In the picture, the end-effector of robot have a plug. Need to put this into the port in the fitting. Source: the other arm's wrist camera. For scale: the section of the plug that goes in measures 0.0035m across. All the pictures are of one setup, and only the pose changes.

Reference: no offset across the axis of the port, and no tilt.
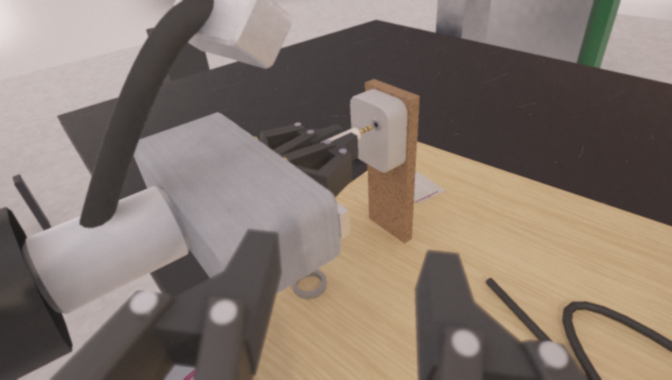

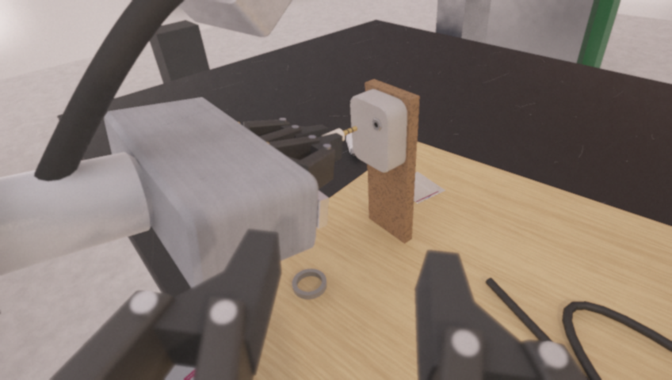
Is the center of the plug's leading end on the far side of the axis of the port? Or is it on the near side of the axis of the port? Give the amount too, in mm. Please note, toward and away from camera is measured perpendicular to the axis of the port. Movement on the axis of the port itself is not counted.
1 mm to the far side

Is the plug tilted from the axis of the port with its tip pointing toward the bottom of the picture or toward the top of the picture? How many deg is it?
0°

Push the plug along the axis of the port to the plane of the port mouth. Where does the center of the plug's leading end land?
[373, 120]

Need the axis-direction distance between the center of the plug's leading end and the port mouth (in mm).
16

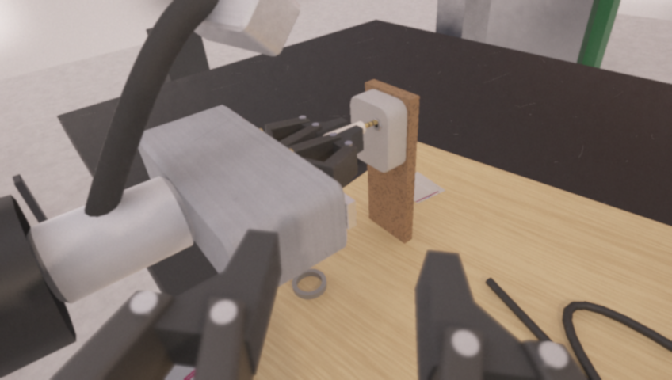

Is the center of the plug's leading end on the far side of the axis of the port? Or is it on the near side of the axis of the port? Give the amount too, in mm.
3 mm to the near side

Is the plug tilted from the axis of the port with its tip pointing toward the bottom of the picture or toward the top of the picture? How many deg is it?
2° down

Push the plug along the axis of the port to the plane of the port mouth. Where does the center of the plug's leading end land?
[376, 121]

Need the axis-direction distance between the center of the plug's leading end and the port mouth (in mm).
0

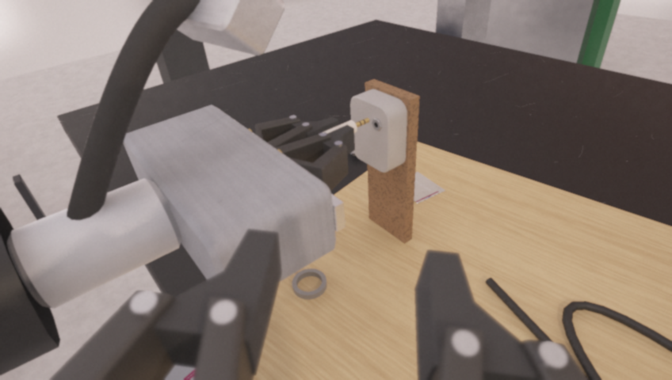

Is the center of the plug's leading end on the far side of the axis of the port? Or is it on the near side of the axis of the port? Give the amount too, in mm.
4 mm to the near side

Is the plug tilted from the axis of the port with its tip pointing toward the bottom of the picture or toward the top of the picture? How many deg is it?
0°

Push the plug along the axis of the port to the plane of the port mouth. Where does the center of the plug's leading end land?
[376, 116]

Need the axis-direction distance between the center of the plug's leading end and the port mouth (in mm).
7

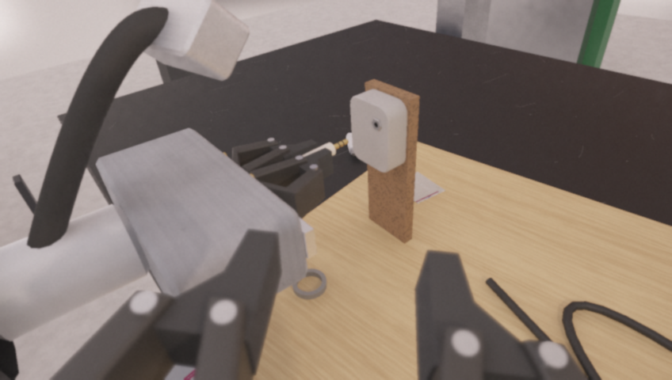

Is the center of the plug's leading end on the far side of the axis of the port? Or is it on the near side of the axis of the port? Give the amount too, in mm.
1 mm to the far side

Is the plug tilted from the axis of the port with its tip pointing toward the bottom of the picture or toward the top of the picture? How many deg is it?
2° up

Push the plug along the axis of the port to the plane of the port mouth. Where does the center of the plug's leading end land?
[376, 127]

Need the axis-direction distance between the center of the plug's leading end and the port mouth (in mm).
26

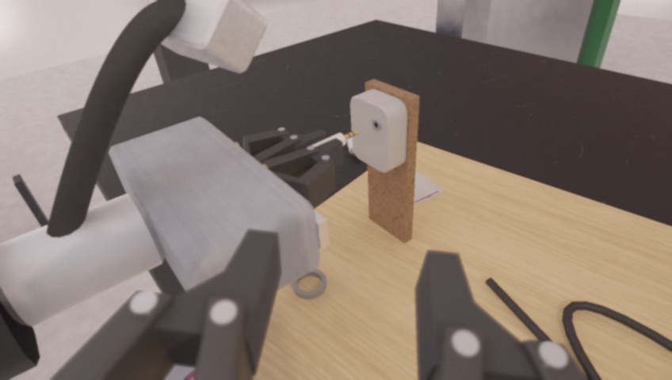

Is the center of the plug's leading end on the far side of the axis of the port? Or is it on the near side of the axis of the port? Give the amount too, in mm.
1 mm to the near side

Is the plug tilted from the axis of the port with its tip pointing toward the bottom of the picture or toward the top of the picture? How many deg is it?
1° up

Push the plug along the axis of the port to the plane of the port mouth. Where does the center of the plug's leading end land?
[376, 123]

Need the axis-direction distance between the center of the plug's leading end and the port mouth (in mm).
17

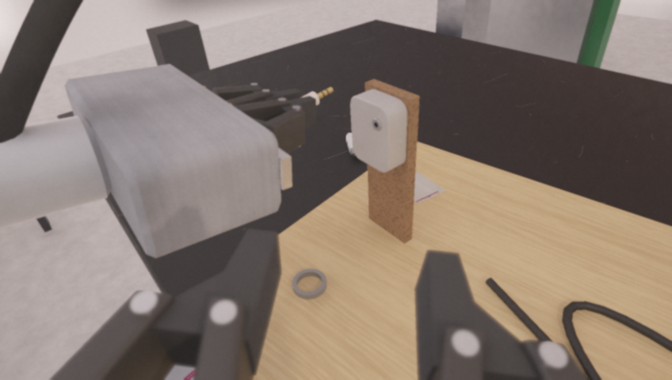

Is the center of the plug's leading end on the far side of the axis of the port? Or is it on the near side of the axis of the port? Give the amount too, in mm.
4 mm to the near side

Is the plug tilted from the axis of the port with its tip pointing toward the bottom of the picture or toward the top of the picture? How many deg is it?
6° up

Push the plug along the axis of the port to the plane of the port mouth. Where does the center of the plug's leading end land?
[361, 78]

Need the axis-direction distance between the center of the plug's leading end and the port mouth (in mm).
26

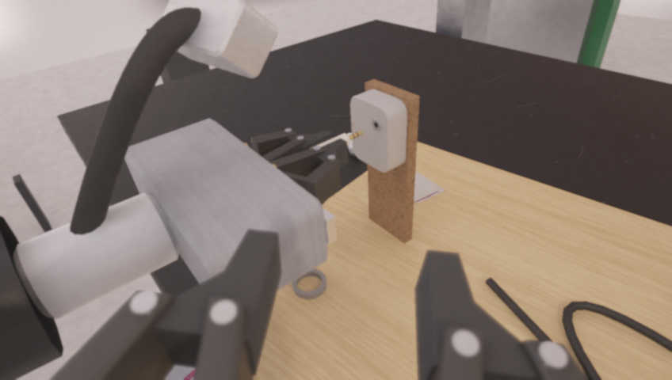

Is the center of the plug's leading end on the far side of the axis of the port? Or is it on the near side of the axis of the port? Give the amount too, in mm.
7 mm to the far side

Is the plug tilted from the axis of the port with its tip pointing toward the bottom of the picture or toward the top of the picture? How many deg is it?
0°

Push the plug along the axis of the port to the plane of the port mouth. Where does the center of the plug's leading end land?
[371, 128]

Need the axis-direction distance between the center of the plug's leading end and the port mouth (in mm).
9
